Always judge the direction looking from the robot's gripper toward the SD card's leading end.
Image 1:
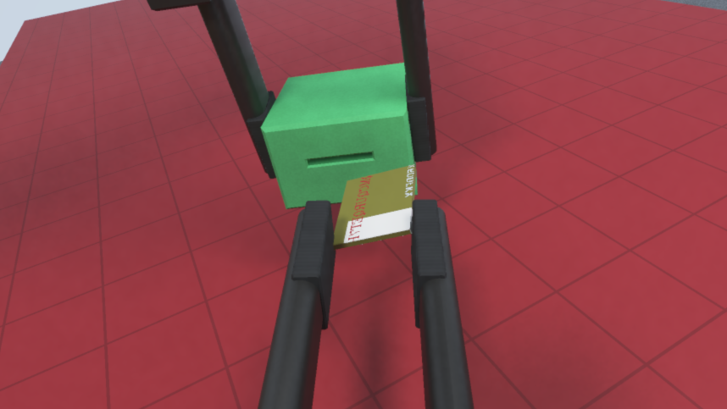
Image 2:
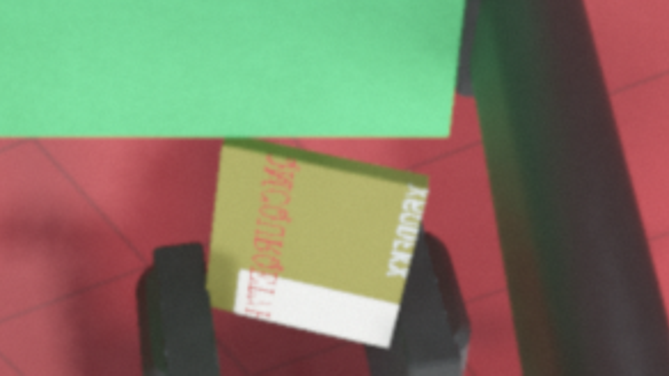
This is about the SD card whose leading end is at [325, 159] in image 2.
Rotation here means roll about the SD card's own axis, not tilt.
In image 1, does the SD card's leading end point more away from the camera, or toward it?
Away

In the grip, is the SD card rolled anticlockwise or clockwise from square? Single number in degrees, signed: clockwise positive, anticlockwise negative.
-19
